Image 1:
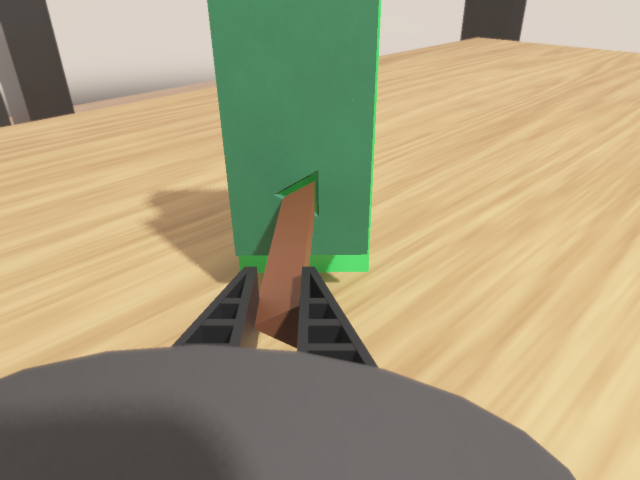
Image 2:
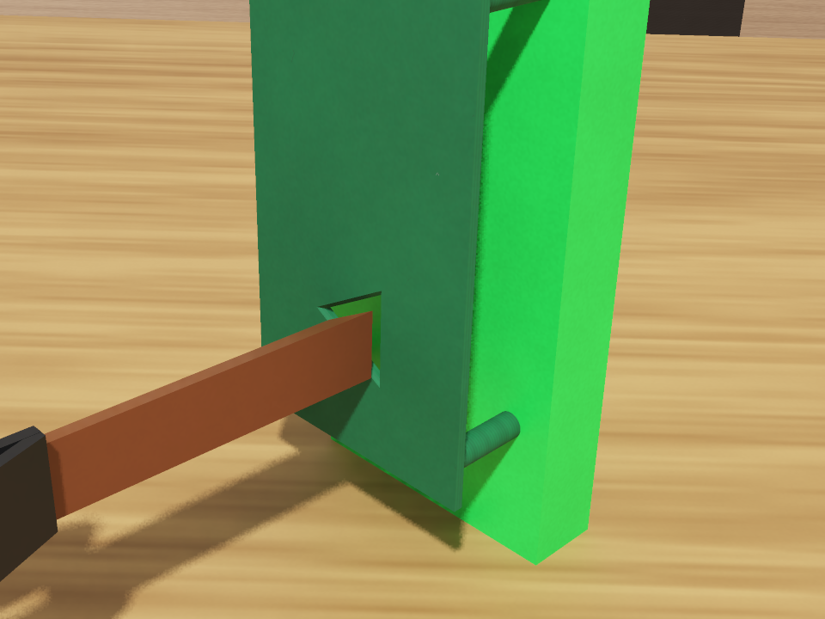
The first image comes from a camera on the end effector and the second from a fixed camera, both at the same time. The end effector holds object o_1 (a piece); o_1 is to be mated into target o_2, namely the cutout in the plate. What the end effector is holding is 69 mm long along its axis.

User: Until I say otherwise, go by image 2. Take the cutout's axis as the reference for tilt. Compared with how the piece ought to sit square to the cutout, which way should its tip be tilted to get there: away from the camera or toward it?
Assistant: Away from the camera

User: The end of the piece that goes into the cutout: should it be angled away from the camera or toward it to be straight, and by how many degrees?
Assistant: Away from the camera, 2°

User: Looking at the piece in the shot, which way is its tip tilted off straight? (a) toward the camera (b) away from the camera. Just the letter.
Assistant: a

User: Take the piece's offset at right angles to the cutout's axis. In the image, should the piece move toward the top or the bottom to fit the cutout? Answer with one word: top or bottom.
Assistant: top

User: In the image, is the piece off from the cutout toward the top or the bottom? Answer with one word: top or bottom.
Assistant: bottom

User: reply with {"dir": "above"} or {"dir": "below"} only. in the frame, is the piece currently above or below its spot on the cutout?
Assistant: {"dir": "below"}
